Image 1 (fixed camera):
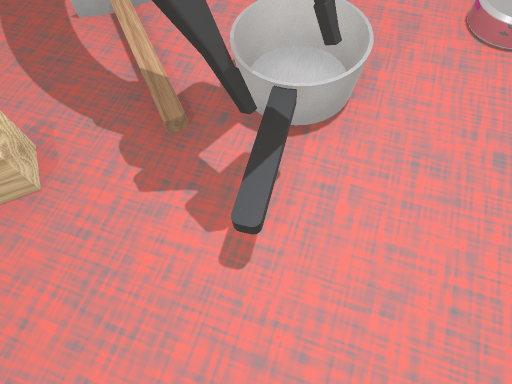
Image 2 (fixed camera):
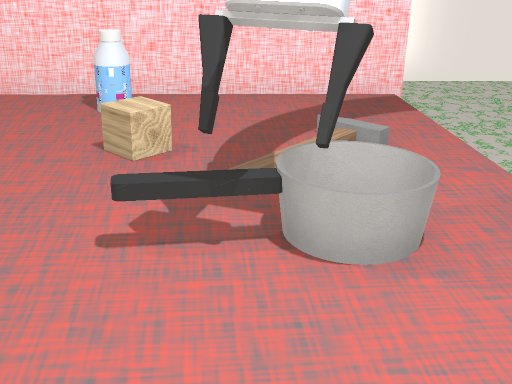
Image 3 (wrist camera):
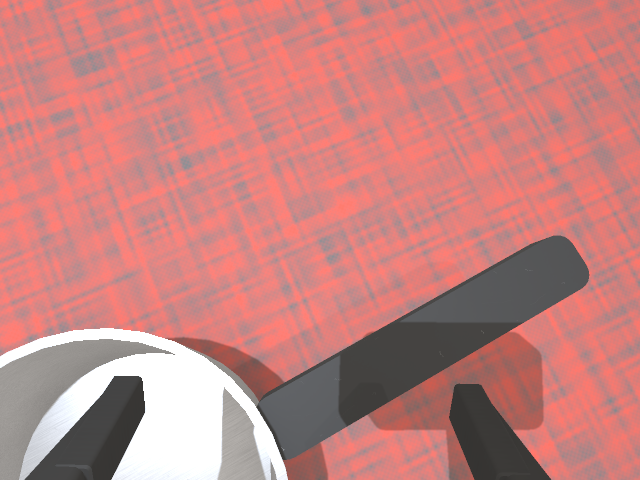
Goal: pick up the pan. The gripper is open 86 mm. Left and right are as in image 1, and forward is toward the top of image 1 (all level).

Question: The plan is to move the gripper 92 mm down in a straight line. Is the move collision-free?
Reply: No
